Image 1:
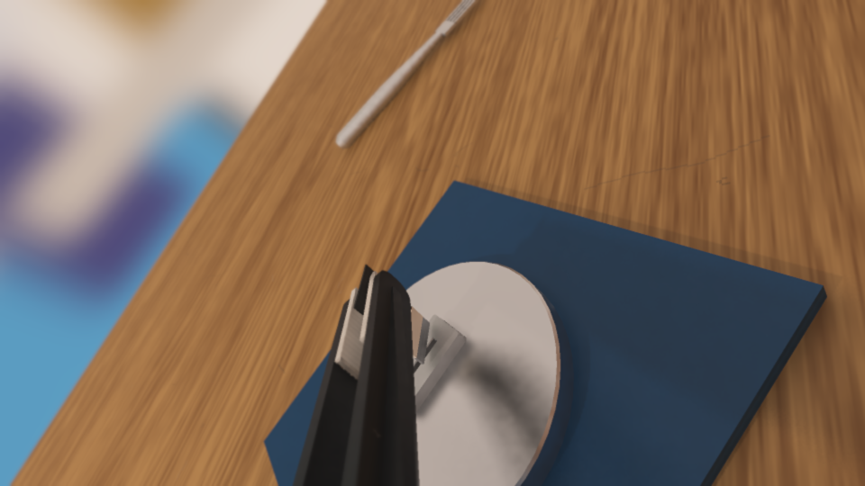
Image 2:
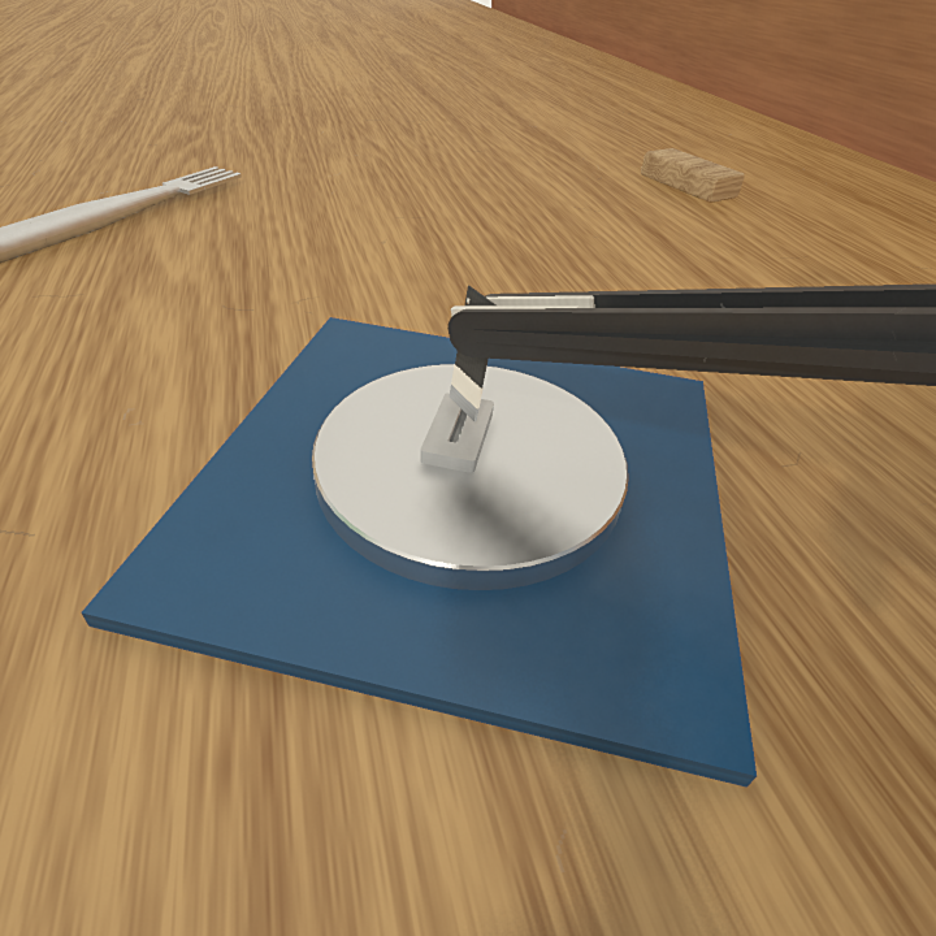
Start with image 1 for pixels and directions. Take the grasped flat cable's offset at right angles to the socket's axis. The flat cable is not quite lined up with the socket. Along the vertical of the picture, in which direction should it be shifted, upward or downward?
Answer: Downward

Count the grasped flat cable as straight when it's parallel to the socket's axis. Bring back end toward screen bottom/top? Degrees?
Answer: Toward screen bottom, 6°

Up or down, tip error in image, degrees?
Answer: Down 6°

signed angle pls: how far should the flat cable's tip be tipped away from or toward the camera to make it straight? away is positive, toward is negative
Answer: -5°

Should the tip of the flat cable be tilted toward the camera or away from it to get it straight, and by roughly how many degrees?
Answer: Toward the camera, 5°

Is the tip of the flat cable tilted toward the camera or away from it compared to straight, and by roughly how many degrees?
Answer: Away from the camera, 5°

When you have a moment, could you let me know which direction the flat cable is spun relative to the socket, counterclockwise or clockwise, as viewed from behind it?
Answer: Counterclockwise

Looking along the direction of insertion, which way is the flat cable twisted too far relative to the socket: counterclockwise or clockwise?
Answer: counterclockwise

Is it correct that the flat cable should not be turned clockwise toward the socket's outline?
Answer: No

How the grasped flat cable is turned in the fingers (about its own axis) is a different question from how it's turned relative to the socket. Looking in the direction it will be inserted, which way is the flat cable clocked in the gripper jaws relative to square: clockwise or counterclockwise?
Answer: Clockwise
